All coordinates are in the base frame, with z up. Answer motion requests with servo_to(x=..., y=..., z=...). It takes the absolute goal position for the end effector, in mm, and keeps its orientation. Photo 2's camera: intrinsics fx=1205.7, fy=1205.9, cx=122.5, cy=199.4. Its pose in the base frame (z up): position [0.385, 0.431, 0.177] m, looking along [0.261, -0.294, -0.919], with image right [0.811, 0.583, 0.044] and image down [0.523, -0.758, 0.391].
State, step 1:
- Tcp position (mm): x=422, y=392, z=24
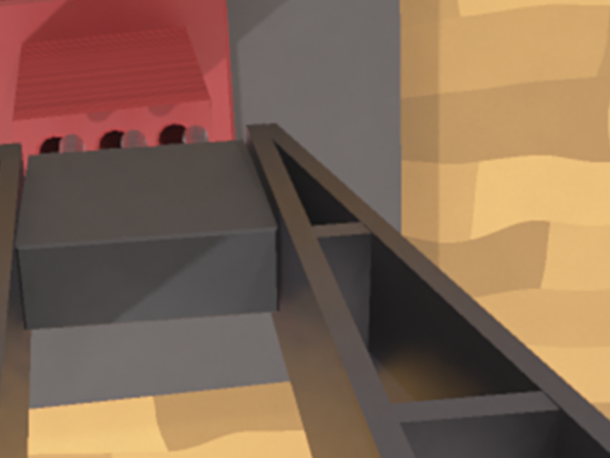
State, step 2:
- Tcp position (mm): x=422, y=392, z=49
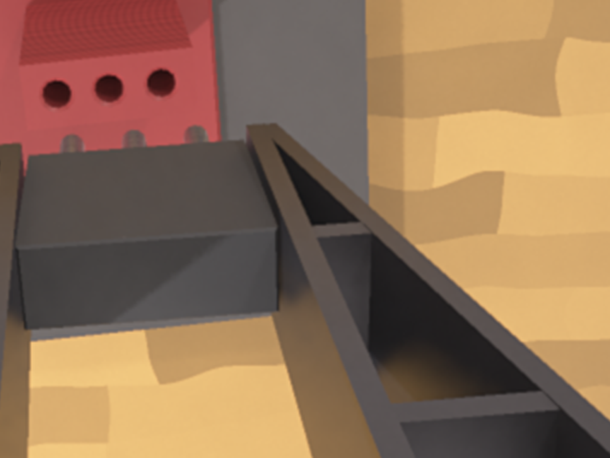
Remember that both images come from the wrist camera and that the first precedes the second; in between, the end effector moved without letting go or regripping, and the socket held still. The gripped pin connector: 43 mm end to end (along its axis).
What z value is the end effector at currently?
49 mm
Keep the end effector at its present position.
servo_to(x=422, y=392, z=49)
